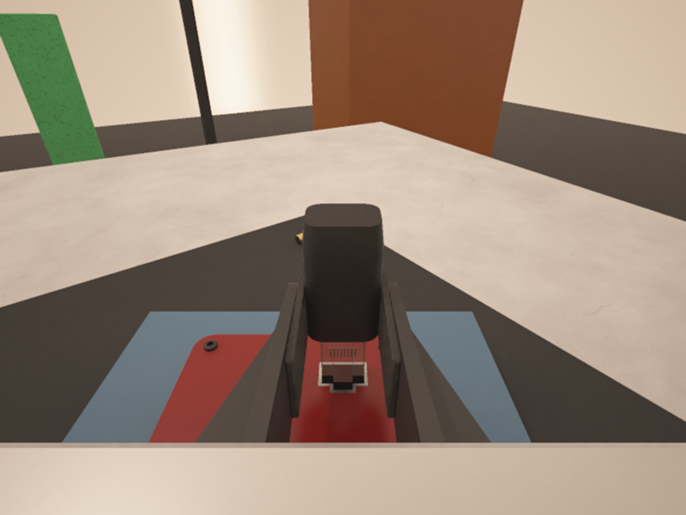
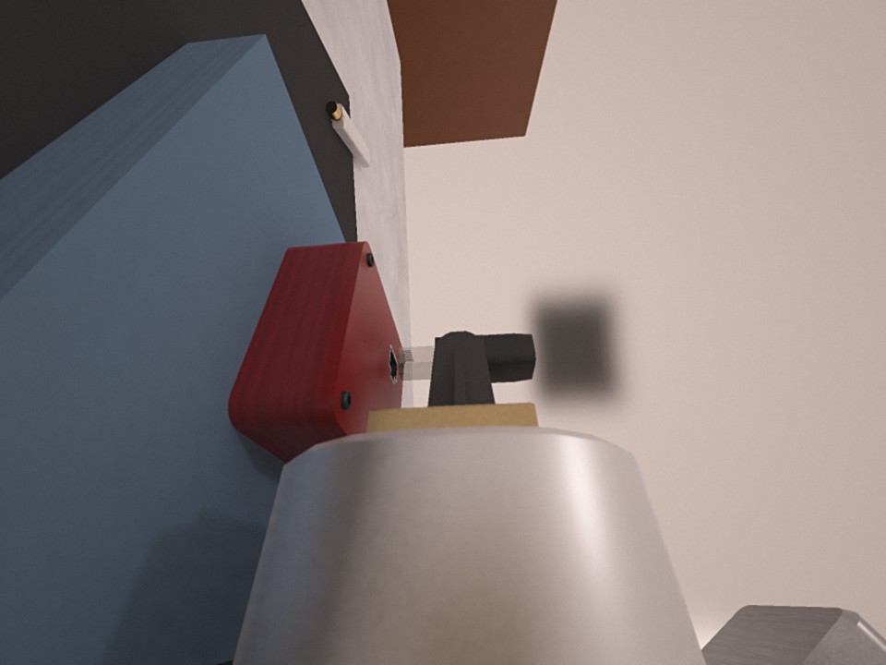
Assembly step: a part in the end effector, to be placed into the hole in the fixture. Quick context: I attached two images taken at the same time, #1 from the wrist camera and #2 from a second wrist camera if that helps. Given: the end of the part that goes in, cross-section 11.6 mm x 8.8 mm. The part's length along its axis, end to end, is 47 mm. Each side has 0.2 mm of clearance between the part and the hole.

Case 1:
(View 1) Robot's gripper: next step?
It's lined up and straight, so guide it straight in.
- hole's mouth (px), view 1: (342, 373)
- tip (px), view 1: (342, 366)
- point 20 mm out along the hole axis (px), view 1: (342, 319)
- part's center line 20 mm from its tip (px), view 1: (342, 311)
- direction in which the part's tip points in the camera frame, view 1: [0.00, 0.85, 0.52]
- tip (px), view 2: (401, 364)
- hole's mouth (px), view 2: (393, 364)
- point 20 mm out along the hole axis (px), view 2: (448, 361)
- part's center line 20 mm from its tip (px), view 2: (455, 361)
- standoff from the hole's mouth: 3 mm
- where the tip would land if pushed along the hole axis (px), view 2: (393, 364)
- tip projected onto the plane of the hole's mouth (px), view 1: (342, 373)

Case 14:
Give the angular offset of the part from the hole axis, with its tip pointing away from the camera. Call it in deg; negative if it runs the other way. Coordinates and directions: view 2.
0

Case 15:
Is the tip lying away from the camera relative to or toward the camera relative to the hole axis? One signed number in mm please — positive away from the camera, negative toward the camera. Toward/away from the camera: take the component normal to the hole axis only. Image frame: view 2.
0
